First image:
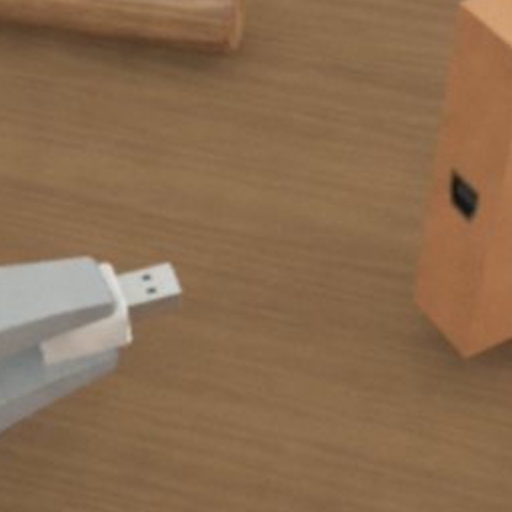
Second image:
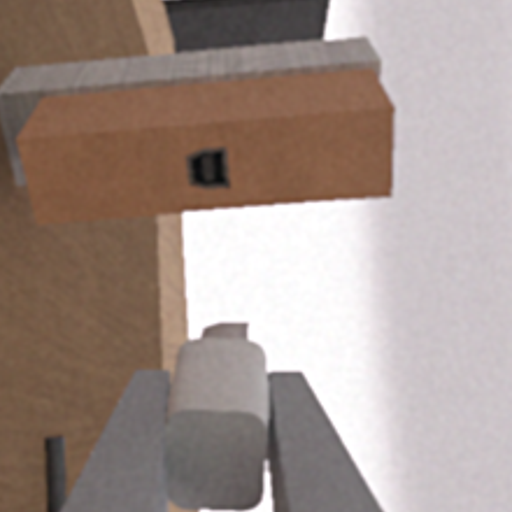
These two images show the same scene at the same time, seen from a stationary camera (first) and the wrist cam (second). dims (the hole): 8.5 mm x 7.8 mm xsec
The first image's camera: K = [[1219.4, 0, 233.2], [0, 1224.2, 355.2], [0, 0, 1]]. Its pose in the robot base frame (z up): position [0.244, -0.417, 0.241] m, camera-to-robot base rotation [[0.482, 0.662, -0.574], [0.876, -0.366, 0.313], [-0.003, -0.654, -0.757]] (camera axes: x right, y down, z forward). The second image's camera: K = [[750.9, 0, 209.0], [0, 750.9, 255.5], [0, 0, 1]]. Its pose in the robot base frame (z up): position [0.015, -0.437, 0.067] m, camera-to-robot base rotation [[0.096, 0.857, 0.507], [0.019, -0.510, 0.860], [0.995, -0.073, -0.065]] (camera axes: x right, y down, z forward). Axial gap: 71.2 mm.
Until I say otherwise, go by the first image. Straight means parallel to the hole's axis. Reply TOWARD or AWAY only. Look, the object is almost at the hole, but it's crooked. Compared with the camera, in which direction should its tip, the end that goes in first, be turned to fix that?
AWAY

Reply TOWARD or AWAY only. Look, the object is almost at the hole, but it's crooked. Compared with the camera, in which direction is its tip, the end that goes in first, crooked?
TOWARD

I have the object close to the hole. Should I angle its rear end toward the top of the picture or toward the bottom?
Bottom

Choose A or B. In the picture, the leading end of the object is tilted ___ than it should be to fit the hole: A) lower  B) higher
A

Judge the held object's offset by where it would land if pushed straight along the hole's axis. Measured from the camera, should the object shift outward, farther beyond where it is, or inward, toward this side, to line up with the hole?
Outward
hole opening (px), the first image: (463, 197)
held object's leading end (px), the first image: (176, 288)
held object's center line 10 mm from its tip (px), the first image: (129, 300)
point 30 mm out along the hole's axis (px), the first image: (350, 242)
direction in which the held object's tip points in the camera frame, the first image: [0.95, -0.26, 0.19]
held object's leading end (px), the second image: (225, 343)
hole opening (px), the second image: (207, 169)
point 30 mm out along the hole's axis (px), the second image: (204, 229)
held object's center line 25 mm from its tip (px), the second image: (217, 438)
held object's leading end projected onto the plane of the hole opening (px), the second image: (225, 159)
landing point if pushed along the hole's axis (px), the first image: (460, 176)

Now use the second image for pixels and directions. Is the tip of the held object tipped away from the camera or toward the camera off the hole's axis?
away

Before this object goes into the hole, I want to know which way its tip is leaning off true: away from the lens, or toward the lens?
Away from the lens
